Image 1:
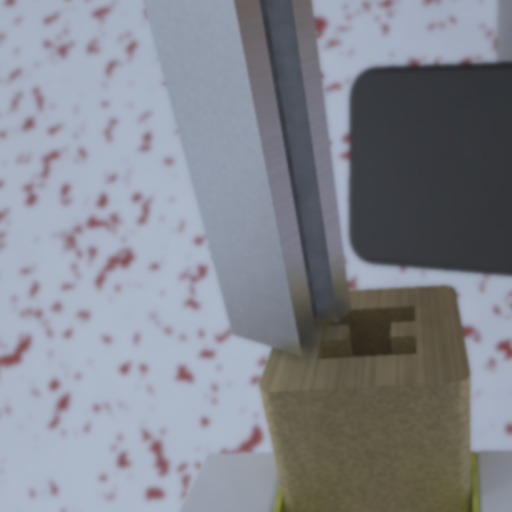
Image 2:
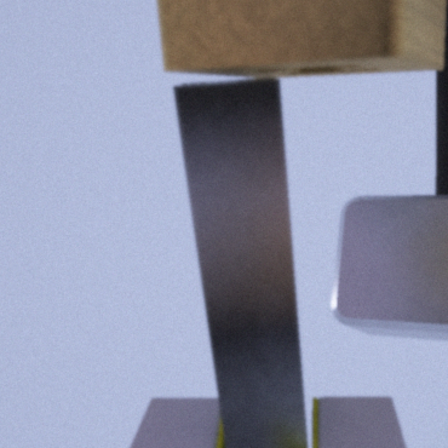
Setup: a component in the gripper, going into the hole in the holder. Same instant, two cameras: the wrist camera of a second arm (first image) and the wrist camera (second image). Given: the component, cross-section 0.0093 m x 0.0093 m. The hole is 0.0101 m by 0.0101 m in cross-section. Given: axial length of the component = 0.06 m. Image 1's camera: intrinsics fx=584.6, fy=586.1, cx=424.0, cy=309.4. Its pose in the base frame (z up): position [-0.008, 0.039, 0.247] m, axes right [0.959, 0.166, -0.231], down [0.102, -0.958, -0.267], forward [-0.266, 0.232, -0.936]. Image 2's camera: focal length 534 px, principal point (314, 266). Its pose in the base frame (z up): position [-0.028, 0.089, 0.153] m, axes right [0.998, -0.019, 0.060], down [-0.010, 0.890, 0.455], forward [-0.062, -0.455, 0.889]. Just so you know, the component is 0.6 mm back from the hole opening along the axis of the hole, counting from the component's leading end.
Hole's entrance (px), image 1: (369, 330)
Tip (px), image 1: (293, 322)
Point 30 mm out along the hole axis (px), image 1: (338, 23)
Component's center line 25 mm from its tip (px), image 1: (247, 85)
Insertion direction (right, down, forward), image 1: [0.04, 0.87, 0.48]
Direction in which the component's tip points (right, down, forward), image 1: [0.04, 0.83, 0.55]
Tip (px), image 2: (228, 81)
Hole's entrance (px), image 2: (316, 70)
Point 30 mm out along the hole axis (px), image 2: (324, 365)
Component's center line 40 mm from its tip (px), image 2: (266, 427)
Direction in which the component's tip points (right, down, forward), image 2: [-0.06, -0.93, -0.36]
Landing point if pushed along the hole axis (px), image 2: (227, 74)
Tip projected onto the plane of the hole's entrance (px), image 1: (294, 327)

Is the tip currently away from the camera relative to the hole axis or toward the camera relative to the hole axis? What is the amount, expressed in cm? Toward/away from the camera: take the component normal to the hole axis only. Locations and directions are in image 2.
Away, 0.22 cm

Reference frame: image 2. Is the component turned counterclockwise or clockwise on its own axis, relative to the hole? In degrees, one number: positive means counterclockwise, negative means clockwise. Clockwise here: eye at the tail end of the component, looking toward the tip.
-29

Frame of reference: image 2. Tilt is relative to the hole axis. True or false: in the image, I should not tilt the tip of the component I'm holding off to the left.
True

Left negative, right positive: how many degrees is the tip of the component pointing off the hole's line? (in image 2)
-2°

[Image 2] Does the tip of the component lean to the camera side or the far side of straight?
It leans to the camera side, by 4°.

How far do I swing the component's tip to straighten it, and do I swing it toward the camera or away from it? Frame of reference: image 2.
4°, away from the camera
